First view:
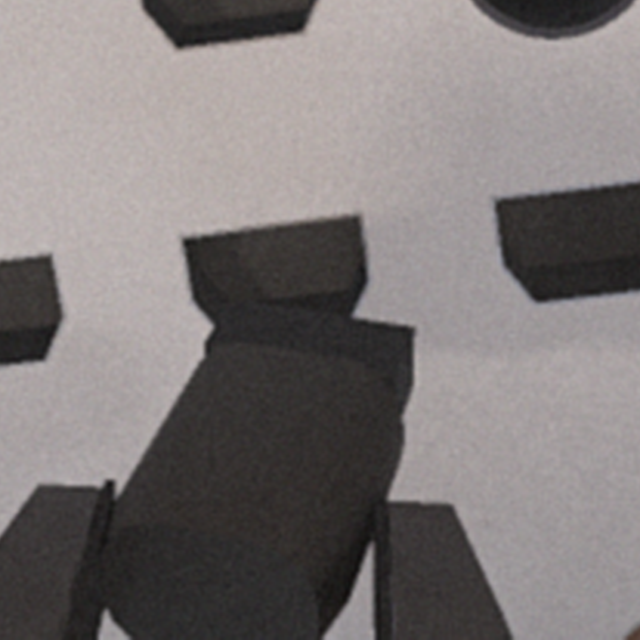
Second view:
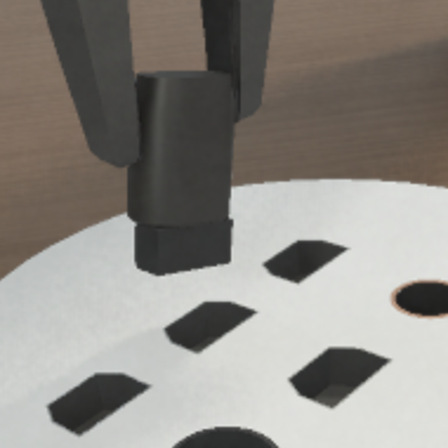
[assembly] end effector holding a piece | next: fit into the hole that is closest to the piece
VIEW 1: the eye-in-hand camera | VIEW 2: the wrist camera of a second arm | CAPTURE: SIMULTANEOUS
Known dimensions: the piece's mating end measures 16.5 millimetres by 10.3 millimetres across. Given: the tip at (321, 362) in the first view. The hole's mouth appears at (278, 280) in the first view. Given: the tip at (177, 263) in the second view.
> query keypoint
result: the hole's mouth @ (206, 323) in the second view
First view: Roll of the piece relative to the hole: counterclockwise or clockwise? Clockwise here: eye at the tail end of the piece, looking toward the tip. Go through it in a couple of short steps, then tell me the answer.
Across its tip, its midline runs from (232, 347) to (414, 377)
Matched to the hole, that would run from (233, 361) to (413, 363)
So it's rolled about 10° clockwise
Final answer: Clockwise

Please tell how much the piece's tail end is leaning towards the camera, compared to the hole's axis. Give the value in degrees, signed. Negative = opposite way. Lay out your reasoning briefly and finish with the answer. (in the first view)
Tip at (321, 362)
30 mm back along its center line: (216, 580)
If it were straight, that would be at (315, 556)
The difference has a component of 40.5 px farther from the camera
At about 12.55 px/mm, that's 40.5 / 12.55 = 3.2 mm
Its tail end leans asin(3.2 / 30) = 6° that way, so its tip points closer to the camera
Final answer: -6

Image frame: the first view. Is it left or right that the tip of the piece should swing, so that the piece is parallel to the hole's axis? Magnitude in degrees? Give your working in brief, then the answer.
Tip at (321, 362)
30 mm back along its center line: (216, 580)
If it were straight, that would be at (315, 556)
The difference has a component of 97.4 px left
At about 13.97 px/mm, that's 97.4 / 13.97 = 7.0 mm
Its tail end leans asin(7.0 / 30) = 13° that way, so its tip points right
Final answer: Left, 13°

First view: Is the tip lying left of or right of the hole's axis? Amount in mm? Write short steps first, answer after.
Tip at (321, 362), hole at (278, 280)
Gap along the axis ≈ 14.0 mm
Pushed straight in, it lands at (324, 295)
Its miss has a component of 46.3 px right
Scale that way ≈ 10.43 px/mm
Offset = 46.3 / 10.43 = 4.4 mm
Final answer: Right, 4.4 mm

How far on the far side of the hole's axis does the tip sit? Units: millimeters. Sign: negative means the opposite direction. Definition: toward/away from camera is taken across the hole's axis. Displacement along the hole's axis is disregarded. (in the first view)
1.2
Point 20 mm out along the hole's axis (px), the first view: (269, 377)
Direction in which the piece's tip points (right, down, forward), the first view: [0.30, -0.29, 0.91]
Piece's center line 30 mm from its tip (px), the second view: (183, 87)
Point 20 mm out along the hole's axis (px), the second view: (198, 227)
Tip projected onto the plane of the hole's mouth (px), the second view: (184, 330)
